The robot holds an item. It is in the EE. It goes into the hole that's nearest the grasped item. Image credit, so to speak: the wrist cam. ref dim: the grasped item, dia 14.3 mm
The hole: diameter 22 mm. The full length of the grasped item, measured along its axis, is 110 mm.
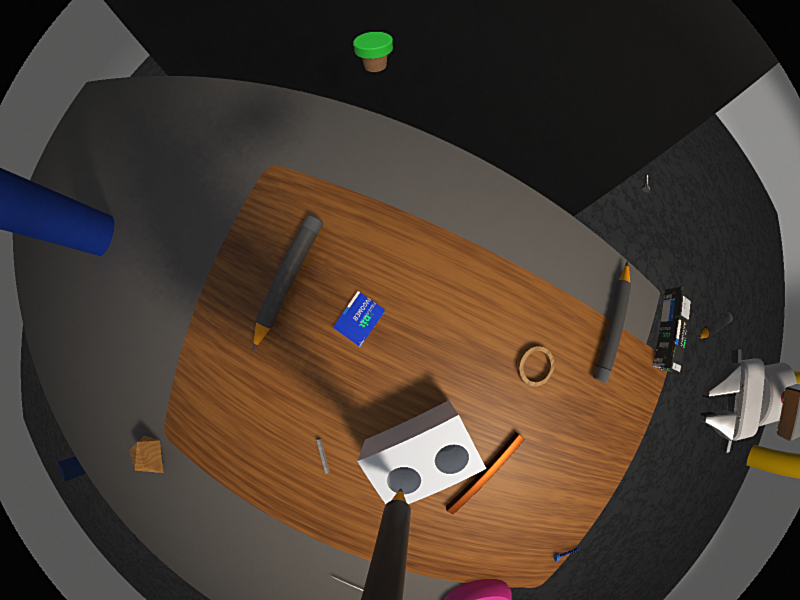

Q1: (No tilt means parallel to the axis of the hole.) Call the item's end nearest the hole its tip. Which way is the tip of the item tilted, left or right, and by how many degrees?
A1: Right, 4 degrees
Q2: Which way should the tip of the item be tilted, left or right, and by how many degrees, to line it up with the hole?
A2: Left, 4 degrees
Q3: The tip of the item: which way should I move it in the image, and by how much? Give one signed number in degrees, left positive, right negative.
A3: 4°
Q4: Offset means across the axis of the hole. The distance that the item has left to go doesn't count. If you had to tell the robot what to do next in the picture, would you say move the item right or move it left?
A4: I'd say move it right.
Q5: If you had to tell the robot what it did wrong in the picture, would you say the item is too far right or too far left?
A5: I'd say it's too far left.
